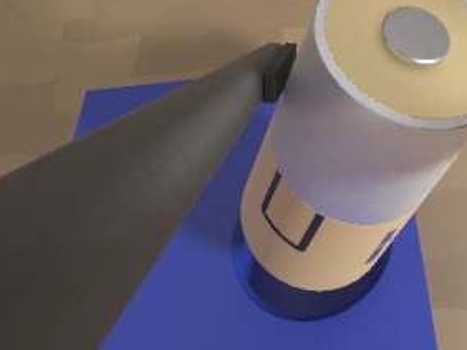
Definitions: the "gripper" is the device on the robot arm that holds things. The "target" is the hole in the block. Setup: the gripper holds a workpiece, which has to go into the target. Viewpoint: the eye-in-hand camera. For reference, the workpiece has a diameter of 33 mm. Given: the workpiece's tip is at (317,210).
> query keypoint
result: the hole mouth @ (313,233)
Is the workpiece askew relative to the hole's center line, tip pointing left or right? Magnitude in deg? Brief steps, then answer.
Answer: Tip at (317,210)
50 mm back along its center line: (392,77)
If it were straight, that would be at (296,63)
The difference has a component of 91.9 px right
At about 5.94 px/mm, that's 91.9 / 5.94 = 15.5 mm
Its upper end leans asin(15.5 / 50) = 18° that way, so its tip points left
=> left, 18°

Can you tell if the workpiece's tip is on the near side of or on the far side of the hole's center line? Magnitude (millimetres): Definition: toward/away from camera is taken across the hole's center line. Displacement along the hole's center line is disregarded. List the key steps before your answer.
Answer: Tip at (317,210), hole at (313,233)
Gap along the axis ≈ 12.3 mm
Pushed straight in, it lands at (320,237)
Its miss has a component of 4.8 px to the near side
Scale that way ≈ 4.2 px/mm
Offset = 4.8 / 4.2 = 1.1 mm
=> near side, 1.1 mm

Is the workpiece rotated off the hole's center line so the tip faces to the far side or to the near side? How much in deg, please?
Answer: far side, 5°

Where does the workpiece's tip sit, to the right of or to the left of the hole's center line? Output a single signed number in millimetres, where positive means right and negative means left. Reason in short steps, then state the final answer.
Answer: Tip at (317,210), hole at (313,233)
Gap along the axis ≈ 12.3 mm
Pushed straight in, it lands at (320,237)
Its miss has a component of 6.8 px right
Scale that way ≈ 4.43 px/mm
Offset = 6.8 / 4.43 = 1.5 mm
=> 1.5

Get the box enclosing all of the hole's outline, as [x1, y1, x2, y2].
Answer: [239, 167, 385, 312]

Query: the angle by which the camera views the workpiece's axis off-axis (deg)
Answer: 29°
